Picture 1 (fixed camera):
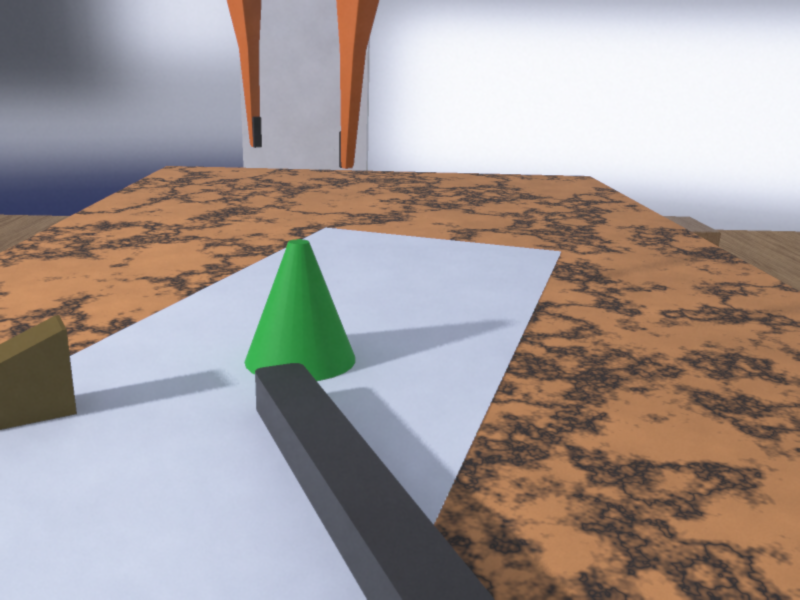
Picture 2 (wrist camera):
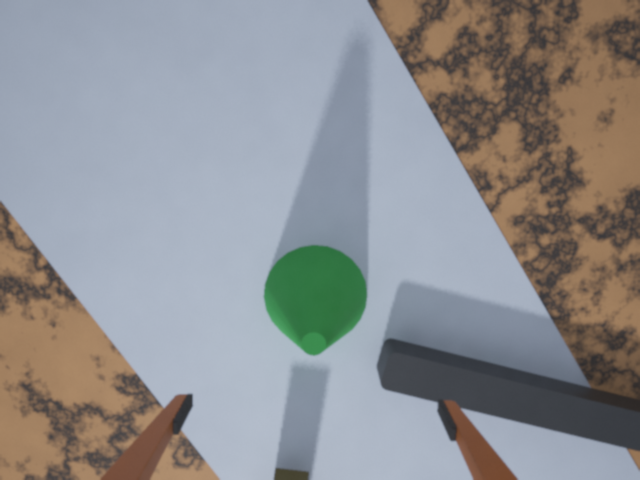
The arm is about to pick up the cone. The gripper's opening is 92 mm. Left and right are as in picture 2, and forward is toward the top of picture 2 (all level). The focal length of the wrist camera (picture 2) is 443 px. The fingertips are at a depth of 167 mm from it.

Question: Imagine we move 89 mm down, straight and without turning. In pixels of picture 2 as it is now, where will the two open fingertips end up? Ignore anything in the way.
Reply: (237, 314) and (397, 318)

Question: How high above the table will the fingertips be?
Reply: 34 mm

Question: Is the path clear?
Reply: Yes

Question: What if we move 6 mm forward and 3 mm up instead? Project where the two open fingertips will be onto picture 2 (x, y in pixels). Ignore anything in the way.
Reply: (189, 388) and (440, 394)

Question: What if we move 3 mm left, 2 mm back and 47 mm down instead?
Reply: (216, 350) and (406, 354)

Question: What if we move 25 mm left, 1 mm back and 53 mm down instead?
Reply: (172, 342) and (358, 346)

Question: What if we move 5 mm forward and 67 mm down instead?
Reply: (229, 320) and (404, 324)

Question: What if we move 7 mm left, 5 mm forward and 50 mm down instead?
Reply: (208, 332) and (397, 337)

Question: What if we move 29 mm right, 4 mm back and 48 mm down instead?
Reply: (282, 353) and (471, 357)

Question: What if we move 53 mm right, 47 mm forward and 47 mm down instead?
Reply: (331, 249) and (531, 254)

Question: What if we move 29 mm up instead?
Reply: (166, 450) and (461, 457)
